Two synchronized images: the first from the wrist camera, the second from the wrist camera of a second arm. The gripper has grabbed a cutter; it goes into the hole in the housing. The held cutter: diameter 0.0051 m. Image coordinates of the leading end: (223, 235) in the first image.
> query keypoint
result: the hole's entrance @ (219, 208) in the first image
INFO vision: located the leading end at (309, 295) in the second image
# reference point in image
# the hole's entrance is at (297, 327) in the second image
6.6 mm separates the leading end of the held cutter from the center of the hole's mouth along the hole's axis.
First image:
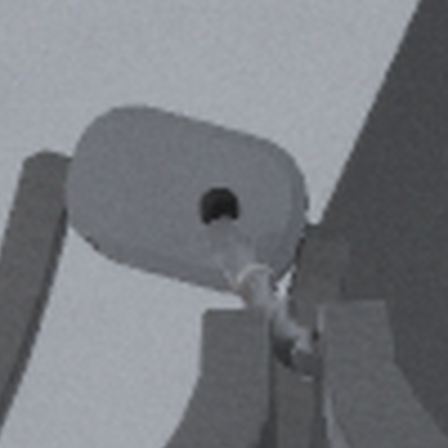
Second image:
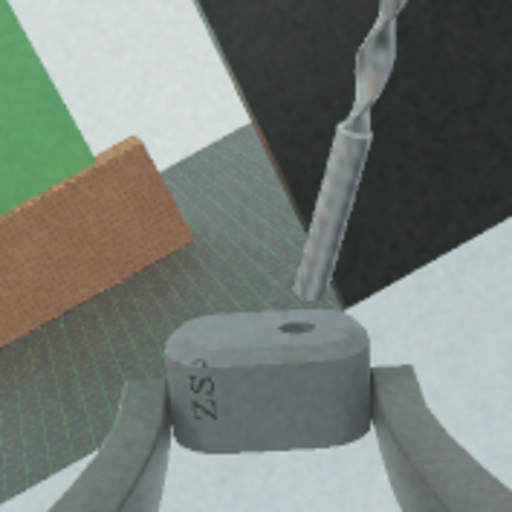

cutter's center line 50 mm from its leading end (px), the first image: (290, 334)
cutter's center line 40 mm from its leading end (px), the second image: (379, 43)
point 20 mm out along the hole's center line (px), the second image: (291, 203)
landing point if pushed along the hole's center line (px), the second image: (310, 335)
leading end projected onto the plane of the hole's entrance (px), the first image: (225, 240)
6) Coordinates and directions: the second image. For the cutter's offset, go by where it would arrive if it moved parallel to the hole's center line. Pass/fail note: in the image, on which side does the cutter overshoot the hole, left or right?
Right
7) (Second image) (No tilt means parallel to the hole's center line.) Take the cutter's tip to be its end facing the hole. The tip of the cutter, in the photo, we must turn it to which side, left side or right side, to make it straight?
right
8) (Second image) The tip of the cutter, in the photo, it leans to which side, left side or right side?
left
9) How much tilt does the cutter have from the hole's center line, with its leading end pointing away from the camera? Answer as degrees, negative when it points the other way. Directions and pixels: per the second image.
14
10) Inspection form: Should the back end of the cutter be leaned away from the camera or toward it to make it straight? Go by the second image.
The back end should be leaned 14° away from the camera.
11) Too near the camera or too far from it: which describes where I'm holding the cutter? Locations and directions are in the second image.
Too near the camera.
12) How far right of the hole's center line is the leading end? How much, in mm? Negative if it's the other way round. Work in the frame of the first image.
0.8
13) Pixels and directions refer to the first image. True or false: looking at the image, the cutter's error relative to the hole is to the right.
True
